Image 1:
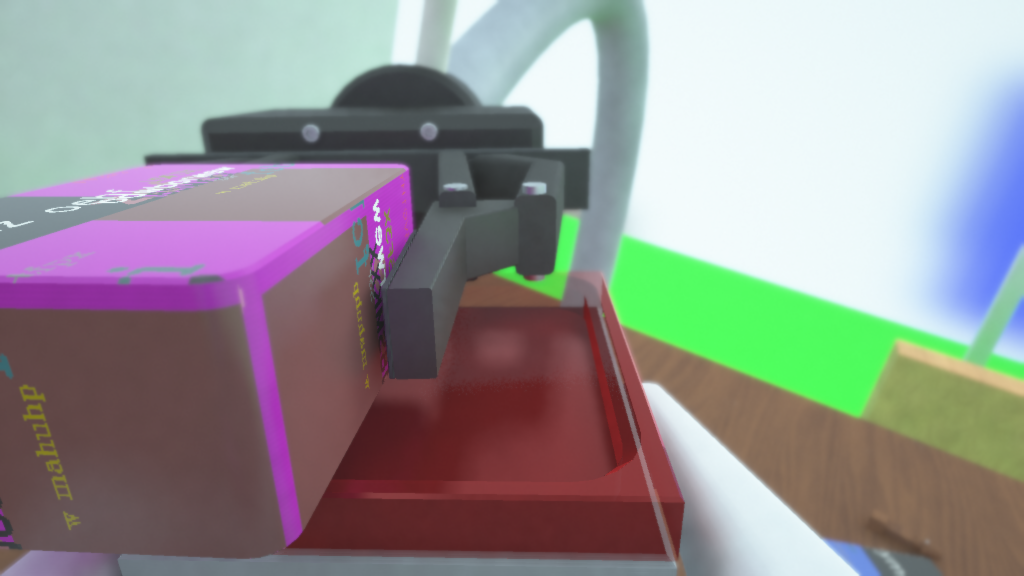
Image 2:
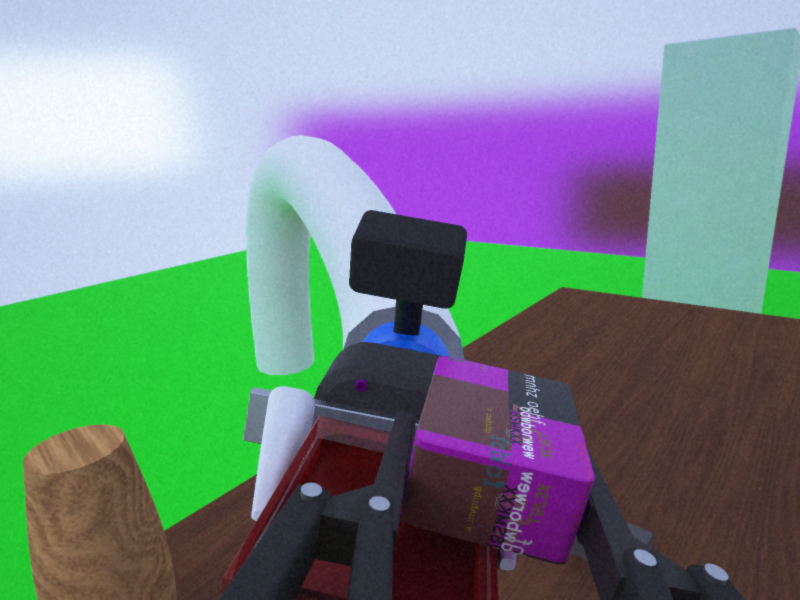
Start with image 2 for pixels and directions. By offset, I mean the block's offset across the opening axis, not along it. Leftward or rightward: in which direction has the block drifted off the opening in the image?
Rightward
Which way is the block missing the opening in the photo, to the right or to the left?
It's missing it to the right.
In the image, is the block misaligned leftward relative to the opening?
No
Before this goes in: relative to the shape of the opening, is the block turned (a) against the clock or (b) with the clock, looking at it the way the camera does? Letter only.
b
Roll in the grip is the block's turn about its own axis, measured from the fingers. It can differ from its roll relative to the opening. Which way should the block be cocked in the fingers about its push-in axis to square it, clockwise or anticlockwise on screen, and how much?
anticlockwise, 5°
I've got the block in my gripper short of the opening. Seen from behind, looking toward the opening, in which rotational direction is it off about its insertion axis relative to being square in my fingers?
Clockwise
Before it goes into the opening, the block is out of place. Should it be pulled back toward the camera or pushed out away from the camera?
Pulled back
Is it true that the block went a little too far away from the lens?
Yes
